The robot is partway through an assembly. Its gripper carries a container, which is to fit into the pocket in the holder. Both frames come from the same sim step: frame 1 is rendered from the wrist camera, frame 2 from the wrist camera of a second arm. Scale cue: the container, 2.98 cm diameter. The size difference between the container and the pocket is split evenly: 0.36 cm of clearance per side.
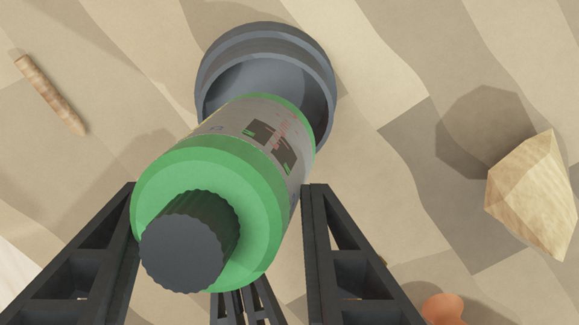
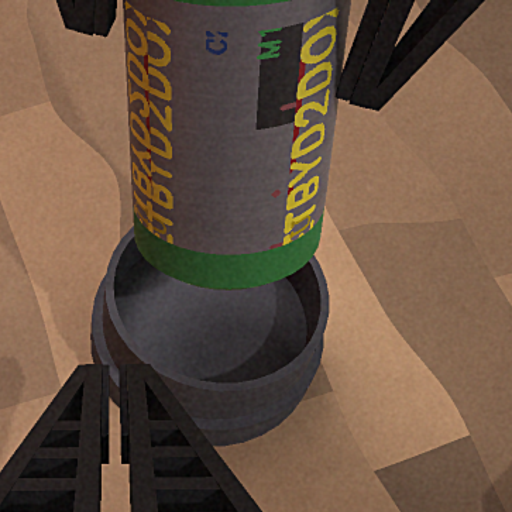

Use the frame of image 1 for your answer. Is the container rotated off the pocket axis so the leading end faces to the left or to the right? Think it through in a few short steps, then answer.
Leading end at [262, 144]
50 mm back along its center line: [211, 213]
If it were straight, that would be at [259, 271]
The difference has a component of 48.3 px to the left
At about 5.02 px/mm, that's 48.3 / 5.02 = 9.6 mm
Its rear end leans asin(9.6 / 50) = 11° that way, so its leading end points to the right
=> right
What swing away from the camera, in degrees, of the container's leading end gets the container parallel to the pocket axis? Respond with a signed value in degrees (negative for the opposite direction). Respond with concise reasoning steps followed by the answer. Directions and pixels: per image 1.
Leading end at [262, 144]
50 mm back along its center line: [211, 213]
If it were straight, that would be at [259, 271]
The difference has a component of 49.0 px nearer to the camera
At about 3.86 px/mm, that's 49.0 / 3.86 = 12.7 mm
Its rear end leans asin(12.7 / 50) = 15° that way, so its leading end points further from the camera
=> -15
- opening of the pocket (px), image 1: [265, 116]
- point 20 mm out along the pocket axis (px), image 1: [265, 152]
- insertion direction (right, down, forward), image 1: [-0.03, -0.54, 0.84]
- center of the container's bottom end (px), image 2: [225, 239]
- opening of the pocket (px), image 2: [217, 289]
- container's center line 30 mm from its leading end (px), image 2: [232, 67]
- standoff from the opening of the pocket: 15.5 mm
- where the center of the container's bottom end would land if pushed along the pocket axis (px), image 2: [211, 289]
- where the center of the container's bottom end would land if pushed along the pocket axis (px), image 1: [262, 117]
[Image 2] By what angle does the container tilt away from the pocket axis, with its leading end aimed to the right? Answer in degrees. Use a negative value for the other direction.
11
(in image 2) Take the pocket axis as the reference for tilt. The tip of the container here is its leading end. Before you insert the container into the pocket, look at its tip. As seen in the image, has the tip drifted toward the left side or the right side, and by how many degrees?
The right side, 11 degrees
